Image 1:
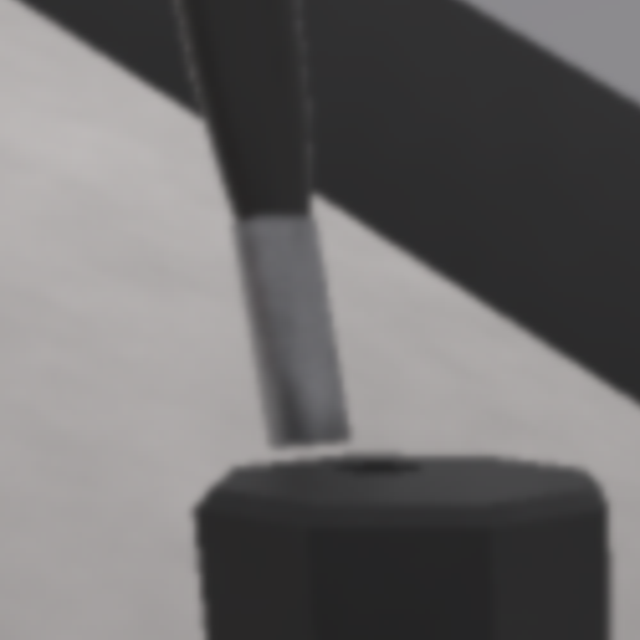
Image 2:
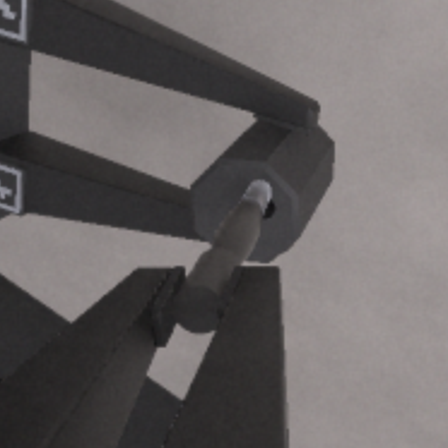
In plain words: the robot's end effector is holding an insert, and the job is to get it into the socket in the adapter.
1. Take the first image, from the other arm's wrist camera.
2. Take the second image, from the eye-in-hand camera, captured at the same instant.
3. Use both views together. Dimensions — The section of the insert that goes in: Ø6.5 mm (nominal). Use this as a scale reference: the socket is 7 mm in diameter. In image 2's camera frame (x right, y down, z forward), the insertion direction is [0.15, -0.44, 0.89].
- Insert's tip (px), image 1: [310, 445]
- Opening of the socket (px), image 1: [378, 467]
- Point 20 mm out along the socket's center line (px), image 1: [363, 204]
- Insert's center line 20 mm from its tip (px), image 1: [267, 182]
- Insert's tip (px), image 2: [259, 191]
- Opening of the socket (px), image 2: [262, 207]
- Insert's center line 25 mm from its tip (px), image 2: [245, 219]
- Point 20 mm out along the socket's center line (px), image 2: [240, 237]
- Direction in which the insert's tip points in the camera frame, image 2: [0.00, -0.35, 0.94]
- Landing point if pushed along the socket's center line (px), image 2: [261, 189]
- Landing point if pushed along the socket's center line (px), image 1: [311, 467]

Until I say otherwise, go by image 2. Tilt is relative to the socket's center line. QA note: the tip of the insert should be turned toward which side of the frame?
Right

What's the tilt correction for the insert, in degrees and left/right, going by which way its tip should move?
8° right

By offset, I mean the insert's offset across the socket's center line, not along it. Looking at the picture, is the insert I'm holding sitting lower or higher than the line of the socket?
higher

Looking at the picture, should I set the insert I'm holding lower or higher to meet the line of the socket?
lower

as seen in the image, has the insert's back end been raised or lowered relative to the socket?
it's been raised.

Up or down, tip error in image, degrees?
Down 6°

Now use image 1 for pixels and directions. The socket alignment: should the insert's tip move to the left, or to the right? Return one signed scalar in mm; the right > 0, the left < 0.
5.2

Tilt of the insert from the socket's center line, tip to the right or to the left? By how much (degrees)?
Right, 5°

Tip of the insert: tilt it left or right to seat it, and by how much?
Left by 5°
